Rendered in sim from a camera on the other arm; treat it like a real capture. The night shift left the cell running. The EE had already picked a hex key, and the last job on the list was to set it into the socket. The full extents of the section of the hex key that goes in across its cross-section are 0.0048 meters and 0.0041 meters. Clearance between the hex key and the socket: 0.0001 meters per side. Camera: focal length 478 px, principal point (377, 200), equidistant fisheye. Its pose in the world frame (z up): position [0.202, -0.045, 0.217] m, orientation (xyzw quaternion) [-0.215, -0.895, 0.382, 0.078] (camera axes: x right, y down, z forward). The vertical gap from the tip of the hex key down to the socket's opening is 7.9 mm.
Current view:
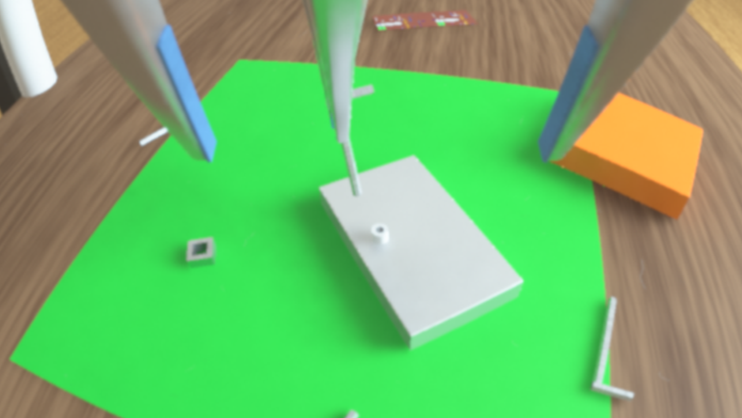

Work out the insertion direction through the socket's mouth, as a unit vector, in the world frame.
[0.00, 0.00, -1.00]
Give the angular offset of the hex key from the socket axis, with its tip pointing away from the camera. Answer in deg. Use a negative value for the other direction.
-16
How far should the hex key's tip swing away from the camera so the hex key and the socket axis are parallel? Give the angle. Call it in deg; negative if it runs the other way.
16
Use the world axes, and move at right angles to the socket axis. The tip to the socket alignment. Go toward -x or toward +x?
-x
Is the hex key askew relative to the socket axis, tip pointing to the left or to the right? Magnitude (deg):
8° right
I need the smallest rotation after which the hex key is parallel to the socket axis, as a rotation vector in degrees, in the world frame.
[-18, -2, 0]
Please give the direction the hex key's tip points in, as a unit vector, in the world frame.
[-0.03, 0.31, -0.95]
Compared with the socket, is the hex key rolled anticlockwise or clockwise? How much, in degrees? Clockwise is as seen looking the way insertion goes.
Can't tell exactly from this view: somewhere between 17° clockwise and 30° anticlockwise. I'd look again from closer, or from another side.
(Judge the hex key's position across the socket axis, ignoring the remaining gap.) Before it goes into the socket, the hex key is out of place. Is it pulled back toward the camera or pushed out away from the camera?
Pushed out
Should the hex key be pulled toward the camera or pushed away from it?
pulled
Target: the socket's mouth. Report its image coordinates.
(379, 229)
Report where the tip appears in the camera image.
(357, 194)
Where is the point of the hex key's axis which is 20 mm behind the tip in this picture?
(349, 161)
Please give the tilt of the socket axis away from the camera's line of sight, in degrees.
42
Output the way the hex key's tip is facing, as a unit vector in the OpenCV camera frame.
[0.18, 0.86, 0.47]
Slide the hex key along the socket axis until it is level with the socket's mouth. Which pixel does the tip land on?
(358, 205)
